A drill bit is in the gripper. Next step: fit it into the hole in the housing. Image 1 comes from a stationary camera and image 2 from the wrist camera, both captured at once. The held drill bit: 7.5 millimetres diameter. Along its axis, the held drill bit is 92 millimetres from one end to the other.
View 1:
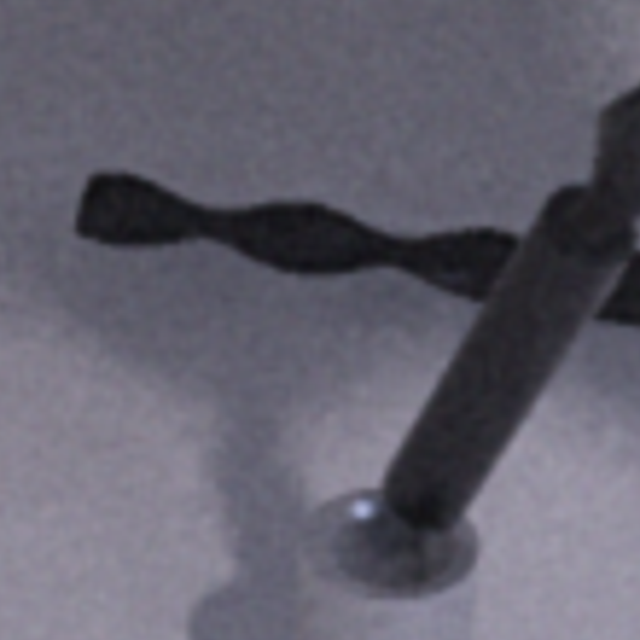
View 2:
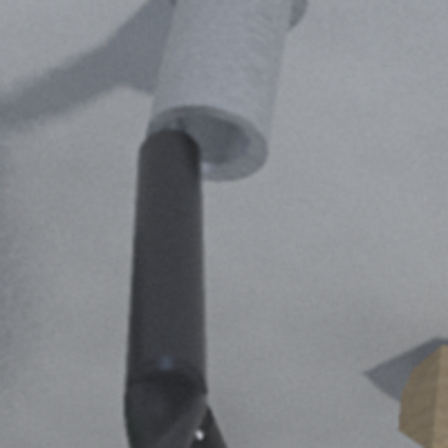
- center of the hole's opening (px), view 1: [390, 542]
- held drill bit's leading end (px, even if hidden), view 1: [422, 496]
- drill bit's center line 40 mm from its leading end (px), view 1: [587, 230]
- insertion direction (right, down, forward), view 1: [0.00, 0.83, 0.56]
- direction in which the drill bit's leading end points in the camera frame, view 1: [-0.24, 0.55, 0.80]
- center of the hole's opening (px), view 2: [206, 144]
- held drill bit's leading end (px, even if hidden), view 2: [169, 154]
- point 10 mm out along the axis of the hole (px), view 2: [192, 216]
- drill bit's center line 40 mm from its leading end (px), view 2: [166, 386]
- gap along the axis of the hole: 3 mm
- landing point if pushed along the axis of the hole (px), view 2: [173, 136]
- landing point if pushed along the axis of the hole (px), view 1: [421, 520]
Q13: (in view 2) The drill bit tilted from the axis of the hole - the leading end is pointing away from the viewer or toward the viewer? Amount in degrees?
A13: away, 24.6°
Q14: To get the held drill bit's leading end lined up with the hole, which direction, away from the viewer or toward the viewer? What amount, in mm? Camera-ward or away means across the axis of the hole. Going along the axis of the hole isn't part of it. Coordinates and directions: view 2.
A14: 0 mm
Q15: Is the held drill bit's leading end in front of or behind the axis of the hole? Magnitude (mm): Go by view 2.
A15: 0 mm
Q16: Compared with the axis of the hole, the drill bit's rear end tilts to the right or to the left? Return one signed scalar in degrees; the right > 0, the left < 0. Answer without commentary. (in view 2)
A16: +6.2
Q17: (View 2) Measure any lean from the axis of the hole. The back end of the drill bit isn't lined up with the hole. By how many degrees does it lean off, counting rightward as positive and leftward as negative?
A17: +6.2°
